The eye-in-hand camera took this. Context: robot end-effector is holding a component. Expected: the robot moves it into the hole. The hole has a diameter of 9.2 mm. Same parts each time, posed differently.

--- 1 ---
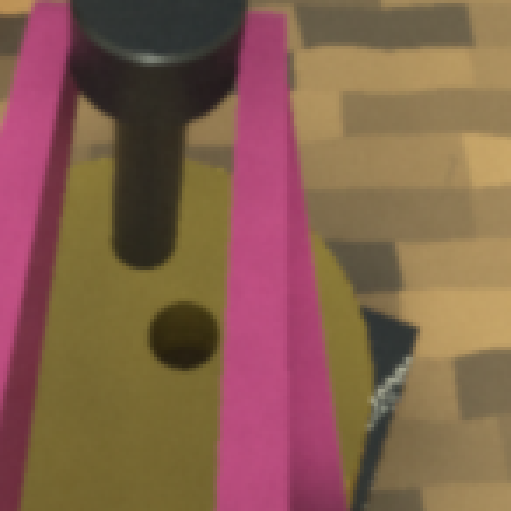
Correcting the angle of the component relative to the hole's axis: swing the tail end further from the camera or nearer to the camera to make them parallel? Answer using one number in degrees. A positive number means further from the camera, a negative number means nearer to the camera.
-1
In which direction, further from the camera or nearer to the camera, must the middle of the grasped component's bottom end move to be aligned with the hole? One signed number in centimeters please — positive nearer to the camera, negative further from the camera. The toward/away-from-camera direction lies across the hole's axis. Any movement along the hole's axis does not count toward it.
-0.2
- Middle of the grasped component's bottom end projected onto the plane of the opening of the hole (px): (150,354)

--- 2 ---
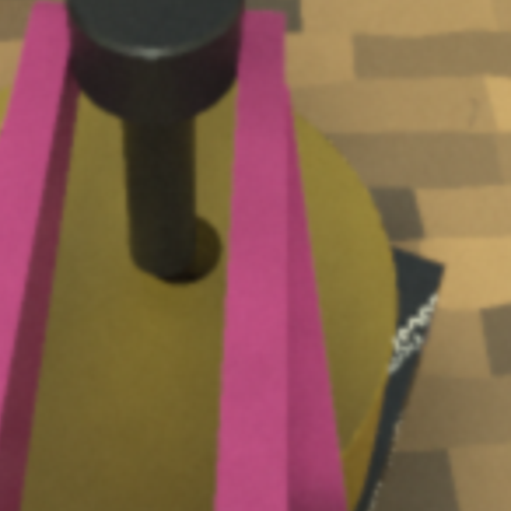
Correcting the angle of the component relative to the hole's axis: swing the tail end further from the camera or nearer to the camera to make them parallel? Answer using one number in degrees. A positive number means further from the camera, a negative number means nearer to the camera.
0
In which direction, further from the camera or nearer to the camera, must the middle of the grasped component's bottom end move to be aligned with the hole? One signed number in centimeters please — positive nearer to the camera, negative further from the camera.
-0.1
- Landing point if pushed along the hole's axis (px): (162,253)

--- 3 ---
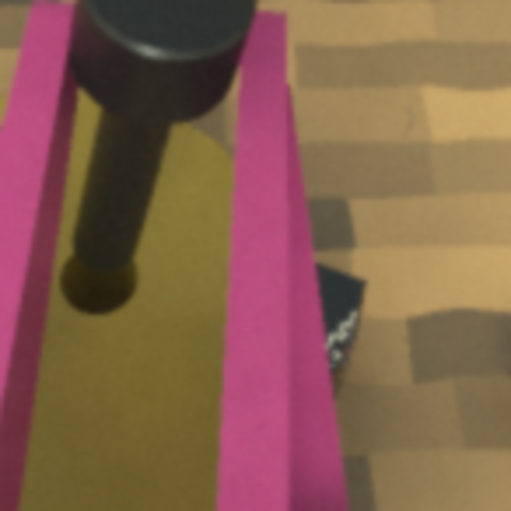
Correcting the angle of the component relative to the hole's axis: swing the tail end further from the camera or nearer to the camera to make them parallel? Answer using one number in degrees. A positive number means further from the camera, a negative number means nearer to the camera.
0
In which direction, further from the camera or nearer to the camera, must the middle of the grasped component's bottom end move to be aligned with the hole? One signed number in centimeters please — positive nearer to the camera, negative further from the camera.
-0.2
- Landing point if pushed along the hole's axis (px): (109,291)

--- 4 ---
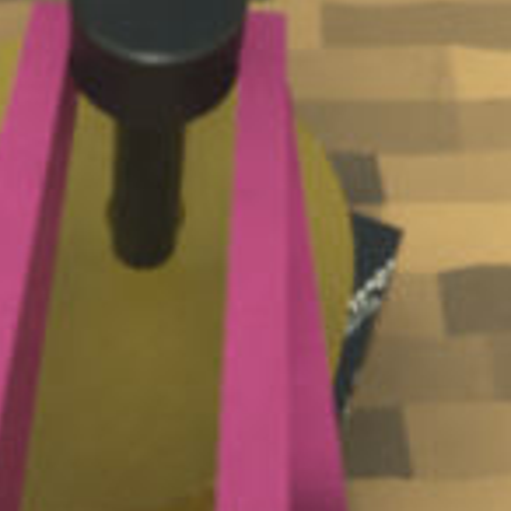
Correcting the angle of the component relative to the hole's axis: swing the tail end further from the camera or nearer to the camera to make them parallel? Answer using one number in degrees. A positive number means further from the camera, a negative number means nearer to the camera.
0
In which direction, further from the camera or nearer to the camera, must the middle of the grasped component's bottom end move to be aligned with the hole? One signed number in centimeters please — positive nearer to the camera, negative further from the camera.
-0.5
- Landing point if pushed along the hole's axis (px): (143,250)

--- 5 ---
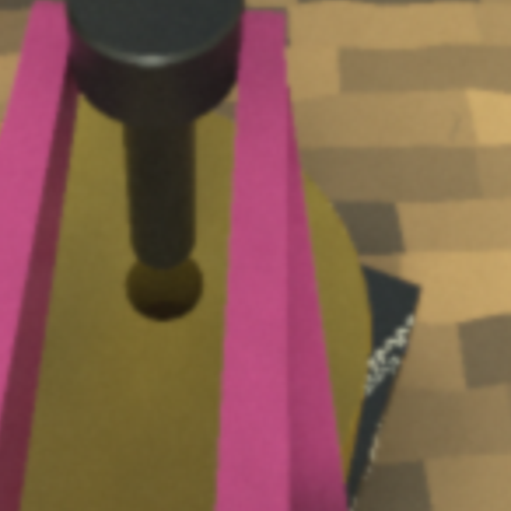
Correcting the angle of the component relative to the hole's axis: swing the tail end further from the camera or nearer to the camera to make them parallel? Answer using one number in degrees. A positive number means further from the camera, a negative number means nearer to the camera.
0
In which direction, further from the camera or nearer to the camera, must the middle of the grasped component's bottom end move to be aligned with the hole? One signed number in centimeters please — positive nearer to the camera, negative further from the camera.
0.0
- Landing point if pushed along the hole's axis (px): (164,284)

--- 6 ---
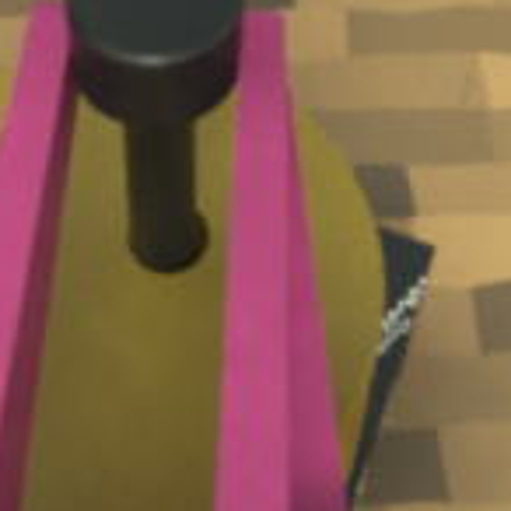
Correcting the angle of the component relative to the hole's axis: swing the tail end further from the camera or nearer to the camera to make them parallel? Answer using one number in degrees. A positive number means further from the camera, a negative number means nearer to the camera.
0
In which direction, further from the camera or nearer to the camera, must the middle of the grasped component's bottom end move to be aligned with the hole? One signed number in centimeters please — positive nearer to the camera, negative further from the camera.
0.0
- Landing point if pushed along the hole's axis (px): (163,239)

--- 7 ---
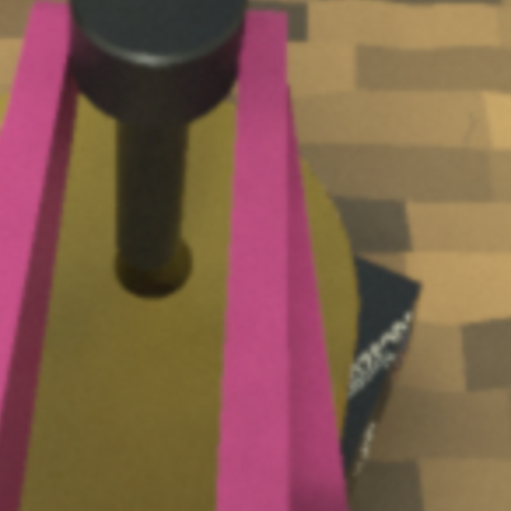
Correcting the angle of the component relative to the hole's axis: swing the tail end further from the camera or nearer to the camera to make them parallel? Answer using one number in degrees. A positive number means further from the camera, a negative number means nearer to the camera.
1
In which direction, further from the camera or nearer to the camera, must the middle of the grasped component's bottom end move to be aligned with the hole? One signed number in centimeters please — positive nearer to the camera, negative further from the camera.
-0.2
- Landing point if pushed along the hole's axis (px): (150,275)
